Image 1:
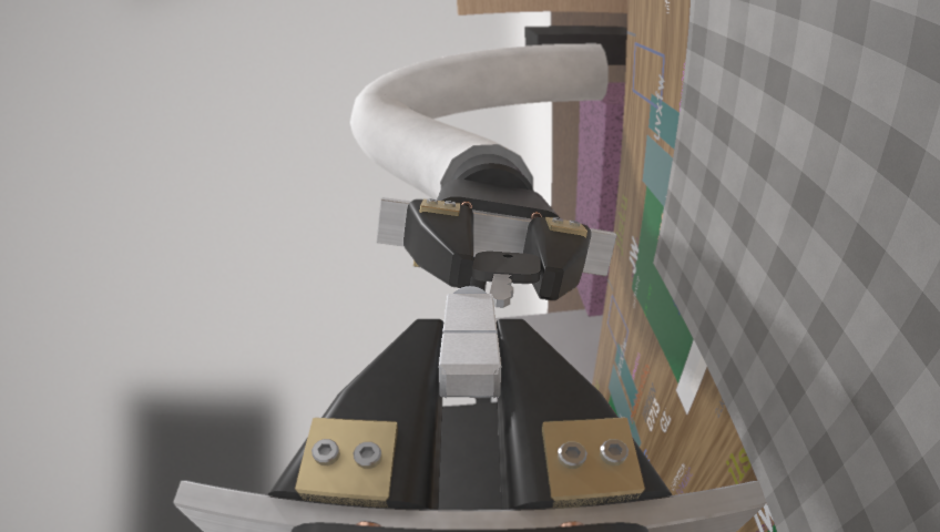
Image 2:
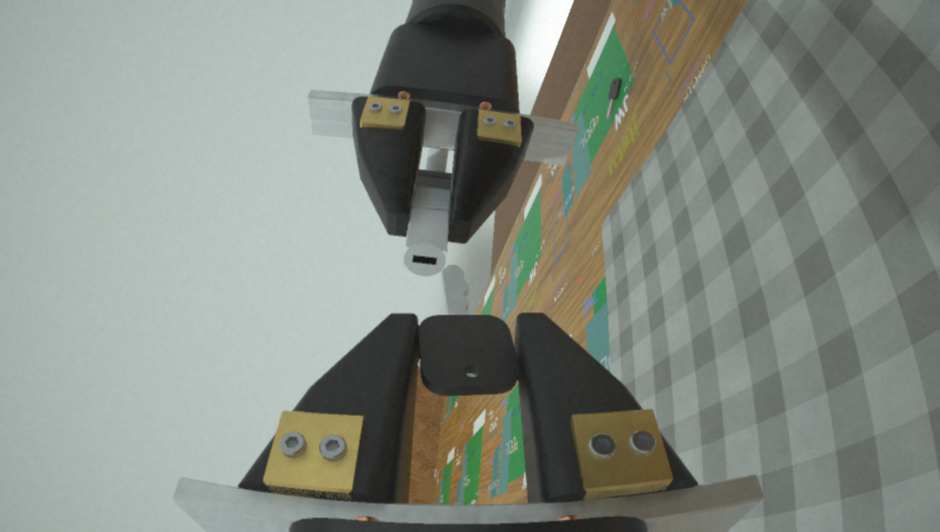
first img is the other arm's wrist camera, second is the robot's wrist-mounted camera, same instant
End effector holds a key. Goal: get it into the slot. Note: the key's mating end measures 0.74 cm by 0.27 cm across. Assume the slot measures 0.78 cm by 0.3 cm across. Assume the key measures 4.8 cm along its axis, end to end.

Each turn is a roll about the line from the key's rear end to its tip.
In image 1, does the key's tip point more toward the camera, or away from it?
Toward
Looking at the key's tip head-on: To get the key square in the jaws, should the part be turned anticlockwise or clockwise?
Clockwise
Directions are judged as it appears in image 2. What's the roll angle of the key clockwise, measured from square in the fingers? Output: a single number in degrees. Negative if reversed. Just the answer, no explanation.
7
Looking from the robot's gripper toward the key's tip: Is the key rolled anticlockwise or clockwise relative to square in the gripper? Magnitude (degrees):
Clockwise, 7°
